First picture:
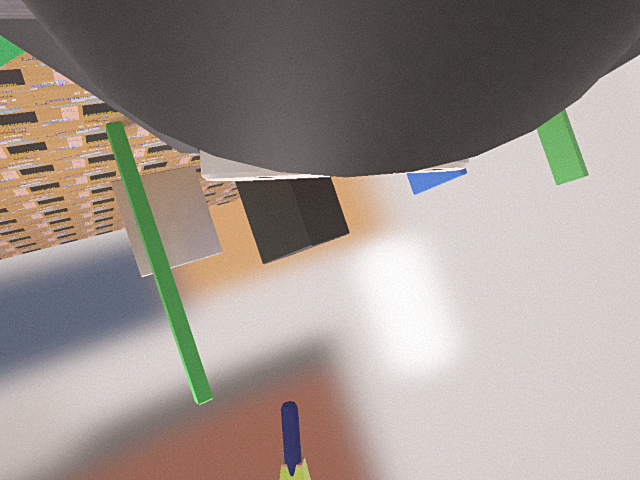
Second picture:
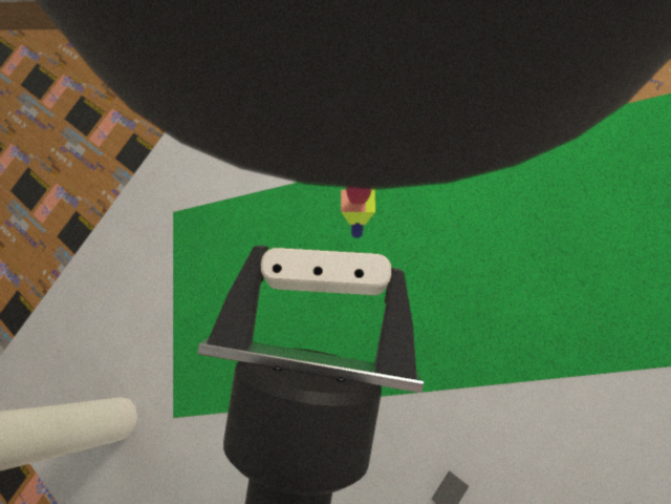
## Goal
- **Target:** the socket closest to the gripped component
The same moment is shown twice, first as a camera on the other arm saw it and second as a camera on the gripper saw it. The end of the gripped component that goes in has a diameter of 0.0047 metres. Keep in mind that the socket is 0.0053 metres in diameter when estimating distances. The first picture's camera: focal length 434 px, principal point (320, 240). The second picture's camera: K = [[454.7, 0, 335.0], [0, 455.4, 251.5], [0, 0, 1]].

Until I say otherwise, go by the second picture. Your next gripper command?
Tilt the gripped component's back end 2.7° away from the camera, pivoting on its leading end. Shift the gripped component 4 mm right and 2 mm away from the camera. Then guide it straight in.
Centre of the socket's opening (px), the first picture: (264, 177)
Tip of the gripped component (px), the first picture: (289, 403)
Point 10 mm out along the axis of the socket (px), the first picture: (266, 215)
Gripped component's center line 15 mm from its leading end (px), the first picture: (292, 458)
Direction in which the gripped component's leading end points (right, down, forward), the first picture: [-0.07, -1.00, -0.04]
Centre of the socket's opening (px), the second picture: (359, 273)
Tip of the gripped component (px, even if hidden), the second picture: (356, 233)
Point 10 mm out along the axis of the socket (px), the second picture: (360, 267)
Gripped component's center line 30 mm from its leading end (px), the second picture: (358, 204)
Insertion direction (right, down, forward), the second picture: [0.00, 0.33, 0.94]
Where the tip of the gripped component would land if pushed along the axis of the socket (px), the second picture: (351, 276)
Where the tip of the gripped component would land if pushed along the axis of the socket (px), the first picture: (278, 176)
